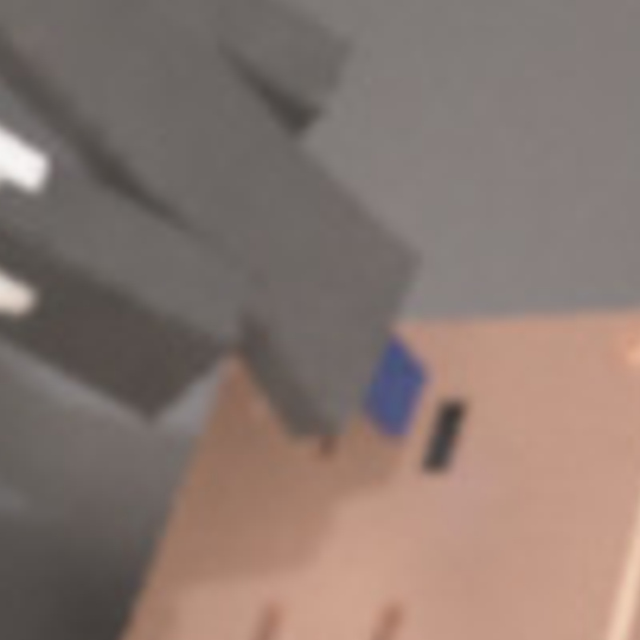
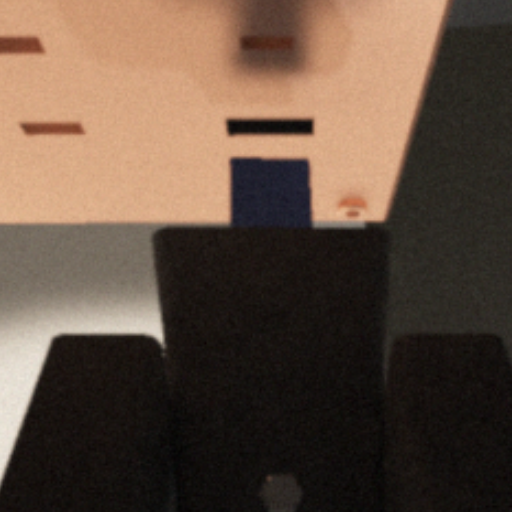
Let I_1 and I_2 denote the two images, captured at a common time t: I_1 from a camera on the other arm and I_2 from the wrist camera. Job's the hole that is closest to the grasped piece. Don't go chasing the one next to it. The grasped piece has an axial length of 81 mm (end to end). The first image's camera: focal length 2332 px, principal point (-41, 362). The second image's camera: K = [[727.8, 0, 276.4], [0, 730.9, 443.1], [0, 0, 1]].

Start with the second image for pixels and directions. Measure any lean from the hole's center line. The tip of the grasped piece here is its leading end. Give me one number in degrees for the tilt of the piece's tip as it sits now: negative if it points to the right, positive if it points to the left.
+2°

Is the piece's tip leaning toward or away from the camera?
It's leaning away from the camera.

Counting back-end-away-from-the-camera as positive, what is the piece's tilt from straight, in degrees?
-9 degrees

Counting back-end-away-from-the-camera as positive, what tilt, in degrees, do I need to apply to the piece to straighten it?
9 degrees

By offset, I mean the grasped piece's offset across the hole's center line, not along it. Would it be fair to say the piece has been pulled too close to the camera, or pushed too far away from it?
pulled

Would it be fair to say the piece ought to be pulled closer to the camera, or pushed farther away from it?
pushed

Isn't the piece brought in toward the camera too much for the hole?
Yes
